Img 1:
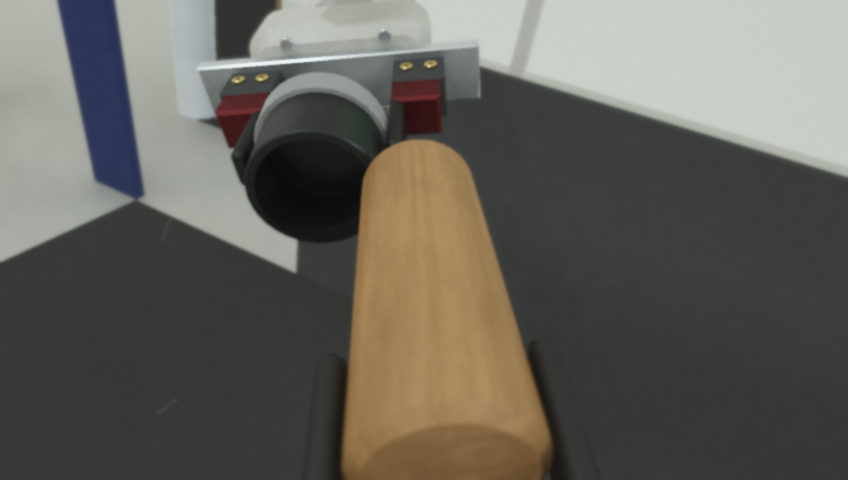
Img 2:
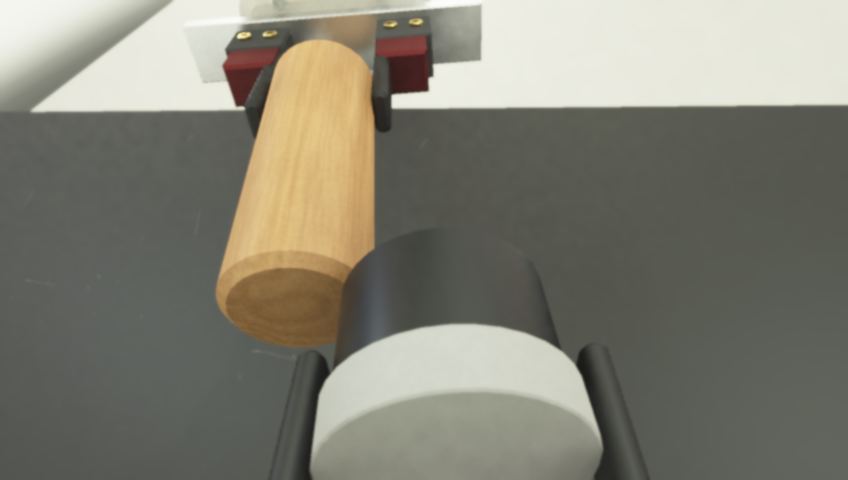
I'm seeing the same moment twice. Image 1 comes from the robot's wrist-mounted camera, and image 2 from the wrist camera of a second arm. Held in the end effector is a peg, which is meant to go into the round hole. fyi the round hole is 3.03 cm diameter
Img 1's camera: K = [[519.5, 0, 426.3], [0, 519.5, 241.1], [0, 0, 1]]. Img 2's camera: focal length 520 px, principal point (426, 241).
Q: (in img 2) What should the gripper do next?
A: Swing the peg's rear end 6° away from the camera, pivoting on its tip. Move the peg 26 mm right and 5 mm towards the camera. Then slide it straight in.

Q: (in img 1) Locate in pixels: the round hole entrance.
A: (315, 192)

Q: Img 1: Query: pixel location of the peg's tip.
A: (417, 187)

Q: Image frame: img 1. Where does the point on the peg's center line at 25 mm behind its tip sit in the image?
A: (423, 243)

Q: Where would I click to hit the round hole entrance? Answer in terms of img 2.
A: (441, 303)

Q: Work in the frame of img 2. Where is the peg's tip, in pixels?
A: (295, 311)

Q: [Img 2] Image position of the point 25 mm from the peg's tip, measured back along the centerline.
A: (308, 214)

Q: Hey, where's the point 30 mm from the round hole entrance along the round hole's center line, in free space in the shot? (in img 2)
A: (432, 203)

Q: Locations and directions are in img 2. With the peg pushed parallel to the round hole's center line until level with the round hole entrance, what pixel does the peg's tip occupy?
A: (294, 317)

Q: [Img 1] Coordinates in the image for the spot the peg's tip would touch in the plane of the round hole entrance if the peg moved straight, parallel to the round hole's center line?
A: (417, 184)
